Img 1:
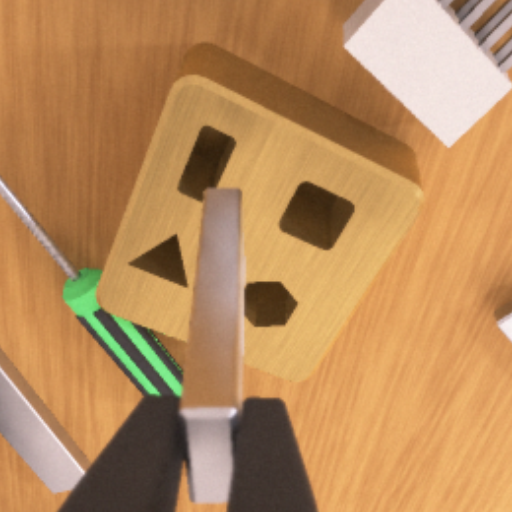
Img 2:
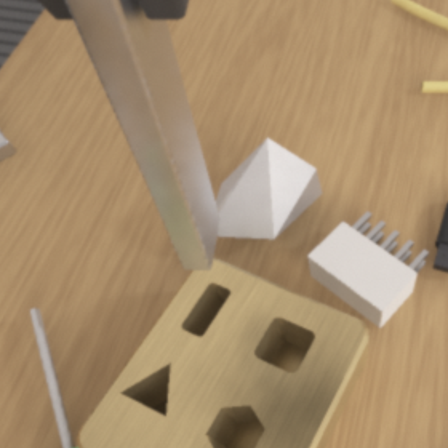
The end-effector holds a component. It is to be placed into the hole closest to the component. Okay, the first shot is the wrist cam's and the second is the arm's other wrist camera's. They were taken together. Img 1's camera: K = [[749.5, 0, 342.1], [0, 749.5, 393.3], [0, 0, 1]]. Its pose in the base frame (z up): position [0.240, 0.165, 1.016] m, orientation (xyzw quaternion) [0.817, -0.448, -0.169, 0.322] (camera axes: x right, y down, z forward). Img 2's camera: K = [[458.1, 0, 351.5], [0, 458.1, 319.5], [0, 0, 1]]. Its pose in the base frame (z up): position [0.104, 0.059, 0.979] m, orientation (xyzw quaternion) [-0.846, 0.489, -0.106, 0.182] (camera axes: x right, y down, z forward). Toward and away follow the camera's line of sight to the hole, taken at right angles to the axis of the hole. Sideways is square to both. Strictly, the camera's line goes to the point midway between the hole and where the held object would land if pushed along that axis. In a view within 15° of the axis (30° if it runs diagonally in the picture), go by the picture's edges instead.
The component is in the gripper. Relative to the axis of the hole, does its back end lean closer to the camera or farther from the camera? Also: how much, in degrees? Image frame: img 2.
0°
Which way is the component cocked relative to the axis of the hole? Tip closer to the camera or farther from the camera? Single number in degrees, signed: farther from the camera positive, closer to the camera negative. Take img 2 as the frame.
0
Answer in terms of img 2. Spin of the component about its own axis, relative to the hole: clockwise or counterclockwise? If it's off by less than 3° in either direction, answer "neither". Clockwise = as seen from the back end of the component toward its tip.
Counterclockwise
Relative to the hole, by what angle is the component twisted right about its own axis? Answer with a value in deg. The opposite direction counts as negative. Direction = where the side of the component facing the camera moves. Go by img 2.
25
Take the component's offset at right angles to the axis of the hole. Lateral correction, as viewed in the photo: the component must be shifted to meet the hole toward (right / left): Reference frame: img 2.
Left
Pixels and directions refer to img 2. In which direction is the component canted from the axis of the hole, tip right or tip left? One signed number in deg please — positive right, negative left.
-5
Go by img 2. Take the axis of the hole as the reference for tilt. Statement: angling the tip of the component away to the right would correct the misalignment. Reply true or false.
true
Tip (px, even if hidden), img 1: (225, 227)
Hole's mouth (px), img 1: (206, 165)
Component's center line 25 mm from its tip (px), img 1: (222, 282)
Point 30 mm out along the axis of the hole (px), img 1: (191, 221)
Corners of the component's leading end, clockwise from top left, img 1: (209, 190), (237, 190), (240, 261), (214, 261)
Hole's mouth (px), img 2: (206, 309)
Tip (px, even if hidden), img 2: (202, 244)
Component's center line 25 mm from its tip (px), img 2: (182, 186)
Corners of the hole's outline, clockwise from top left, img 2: (210, 281), (232, 290), (201, 338), (179, 327)
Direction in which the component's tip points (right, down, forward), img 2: [-0.08, 0.46, 0.88]
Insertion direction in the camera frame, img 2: [0.00, 0.41, 0.91]
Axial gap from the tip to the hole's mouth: 38.5 mm
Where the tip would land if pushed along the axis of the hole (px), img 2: (232, 300)
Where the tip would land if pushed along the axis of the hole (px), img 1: (239, 154)
